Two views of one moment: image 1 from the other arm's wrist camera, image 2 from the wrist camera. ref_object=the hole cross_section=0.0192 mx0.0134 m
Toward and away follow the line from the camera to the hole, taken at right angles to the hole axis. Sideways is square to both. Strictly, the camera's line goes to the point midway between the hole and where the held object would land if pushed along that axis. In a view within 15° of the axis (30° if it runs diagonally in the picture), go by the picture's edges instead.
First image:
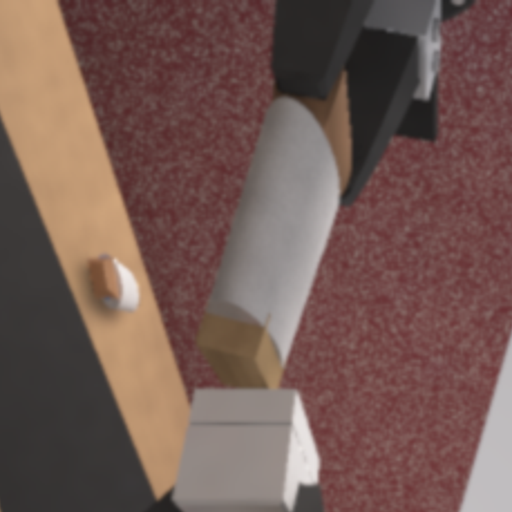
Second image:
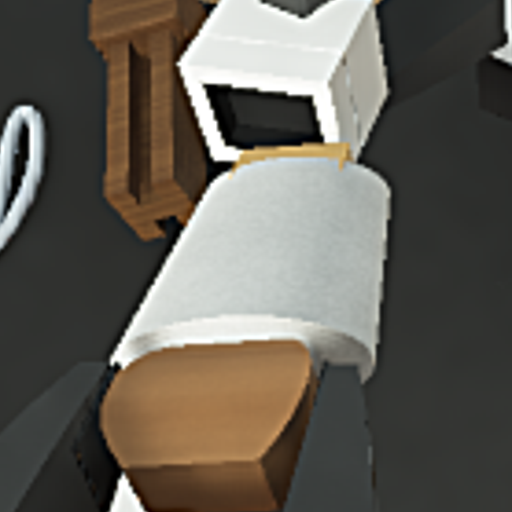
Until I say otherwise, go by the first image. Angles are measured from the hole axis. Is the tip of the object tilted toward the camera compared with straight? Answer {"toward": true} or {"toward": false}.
{"toward": false}
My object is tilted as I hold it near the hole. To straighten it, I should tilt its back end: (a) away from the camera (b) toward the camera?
a
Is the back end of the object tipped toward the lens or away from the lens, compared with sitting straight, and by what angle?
Toward the lens, 17°
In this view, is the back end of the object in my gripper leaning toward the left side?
No
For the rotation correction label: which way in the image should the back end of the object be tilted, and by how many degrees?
Left, 8°
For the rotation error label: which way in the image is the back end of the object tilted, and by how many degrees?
Right, 8°
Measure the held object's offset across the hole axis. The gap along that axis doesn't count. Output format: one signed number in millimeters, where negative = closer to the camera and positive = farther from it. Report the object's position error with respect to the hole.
-6.4
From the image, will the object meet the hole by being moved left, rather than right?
No
